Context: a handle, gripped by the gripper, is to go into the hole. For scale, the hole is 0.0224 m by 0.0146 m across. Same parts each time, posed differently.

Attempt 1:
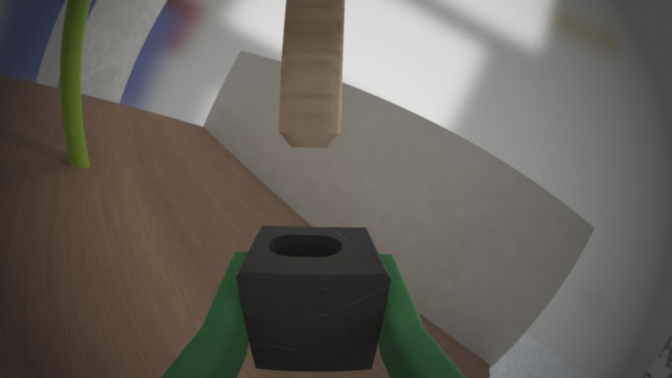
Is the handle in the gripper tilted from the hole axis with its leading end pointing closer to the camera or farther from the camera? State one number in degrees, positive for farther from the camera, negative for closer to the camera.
0
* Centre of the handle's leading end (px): (308,146)
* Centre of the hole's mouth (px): (305,244)
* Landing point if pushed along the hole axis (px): (307,242)

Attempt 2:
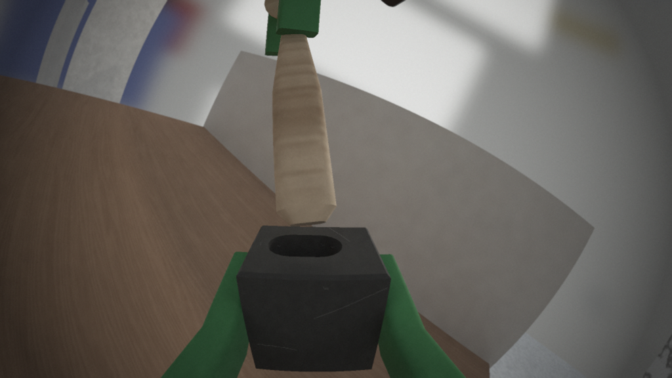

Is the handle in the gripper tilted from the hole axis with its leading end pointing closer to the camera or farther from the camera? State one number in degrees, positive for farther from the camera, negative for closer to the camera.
-31
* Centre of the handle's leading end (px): (307,223)
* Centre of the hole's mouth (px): (305,244)
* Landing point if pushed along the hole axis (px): (307,249)

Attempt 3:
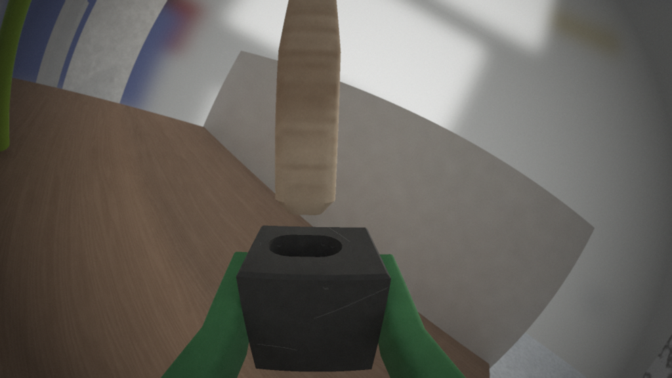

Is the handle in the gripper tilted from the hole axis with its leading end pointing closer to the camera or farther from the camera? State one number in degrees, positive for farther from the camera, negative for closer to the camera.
0
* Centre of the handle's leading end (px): (305,211)
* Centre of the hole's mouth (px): (305,244)
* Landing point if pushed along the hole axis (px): (305,244)

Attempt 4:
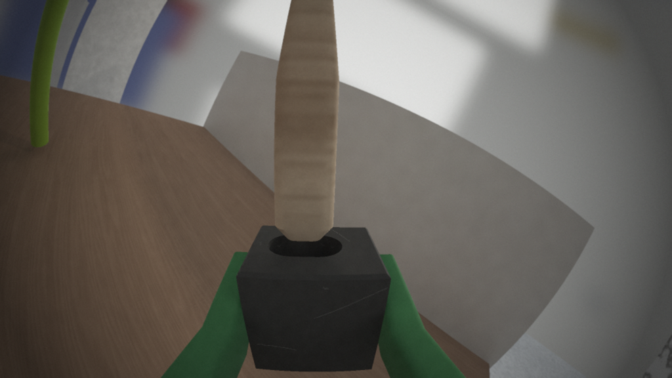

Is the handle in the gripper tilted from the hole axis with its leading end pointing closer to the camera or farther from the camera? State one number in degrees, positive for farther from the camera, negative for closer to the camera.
0
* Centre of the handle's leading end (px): (303,237)
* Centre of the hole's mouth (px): (305,244)
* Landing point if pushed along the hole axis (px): (304,244)
